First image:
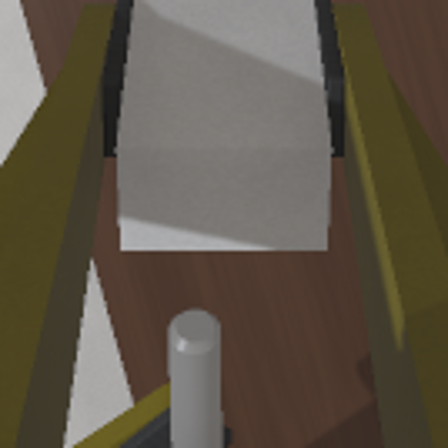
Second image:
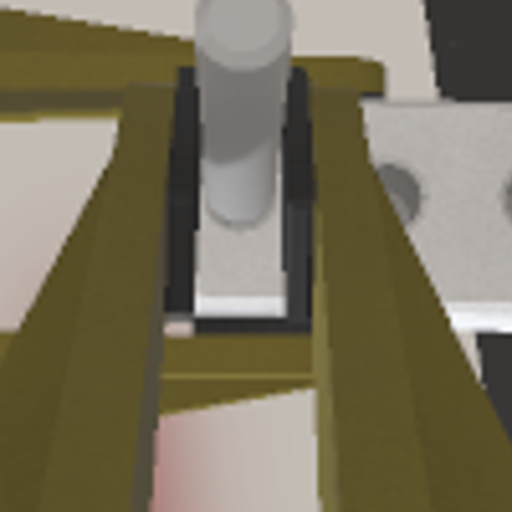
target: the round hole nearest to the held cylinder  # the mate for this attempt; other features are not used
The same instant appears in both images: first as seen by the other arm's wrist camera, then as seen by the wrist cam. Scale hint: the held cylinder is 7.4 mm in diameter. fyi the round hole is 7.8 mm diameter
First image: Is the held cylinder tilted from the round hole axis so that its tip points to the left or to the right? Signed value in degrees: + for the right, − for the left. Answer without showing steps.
0
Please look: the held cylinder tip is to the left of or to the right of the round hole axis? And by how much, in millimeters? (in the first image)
left, 5 mm
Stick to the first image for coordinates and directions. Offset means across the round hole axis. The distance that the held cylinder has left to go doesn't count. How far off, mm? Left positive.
5 mm
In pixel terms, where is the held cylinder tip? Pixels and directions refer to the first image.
(194, 326)
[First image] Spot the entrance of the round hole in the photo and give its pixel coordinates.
(229, 184)
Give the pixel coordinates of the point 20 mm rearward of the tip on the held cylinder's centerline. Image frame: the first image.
(196, 424)
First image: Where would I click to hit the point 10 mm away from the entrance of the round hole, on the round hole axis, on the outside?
(228, 241)
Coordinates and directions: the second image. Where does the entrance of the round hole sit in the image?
(239, 192)
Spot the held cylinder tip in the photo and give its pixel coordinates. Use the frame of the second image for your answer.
(240, 189)
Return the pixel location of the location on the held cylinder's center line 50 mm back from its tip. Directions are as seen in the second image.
(242, 65)
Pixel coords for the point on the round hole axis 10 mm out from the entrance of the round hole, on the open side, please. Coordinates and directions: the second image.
(240, 174)
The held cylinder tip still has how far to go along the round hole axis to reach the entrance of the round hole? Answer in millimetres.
26 mm
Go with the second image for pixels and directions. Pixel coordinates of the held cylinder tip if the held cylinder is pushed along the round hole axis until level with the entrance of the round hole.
(240, 232)
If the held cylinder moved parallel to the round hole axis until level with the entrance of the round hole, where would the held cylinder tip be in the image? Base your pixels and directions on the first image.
(192, 183)
